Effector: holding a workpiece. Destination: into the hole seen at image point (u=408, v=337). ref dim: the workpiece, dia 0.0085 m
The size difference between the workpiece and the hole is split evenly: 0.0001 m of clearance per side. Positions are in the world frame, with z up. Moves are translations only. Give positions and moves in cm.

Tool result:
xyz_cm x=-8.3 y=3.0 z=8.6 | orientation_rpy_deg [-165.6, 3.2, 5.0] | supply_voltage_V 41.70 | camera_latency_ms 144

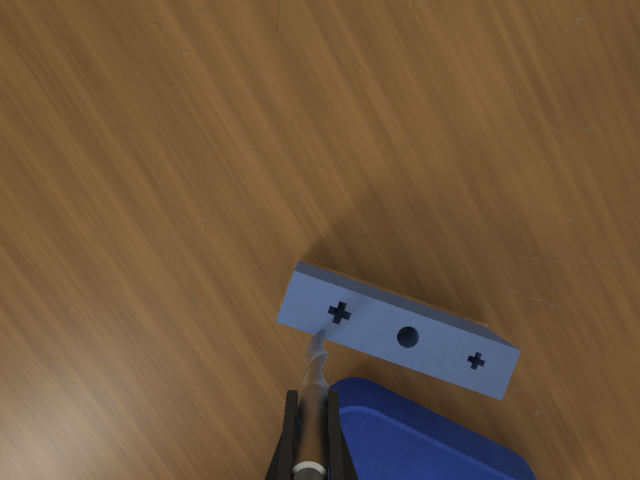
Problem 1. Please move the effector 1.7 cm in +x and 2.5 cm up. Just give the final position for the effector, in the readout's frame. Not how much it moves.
x=-6.6 y=3.0 z=11.1
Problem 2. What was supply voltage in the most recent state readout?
41.70 V
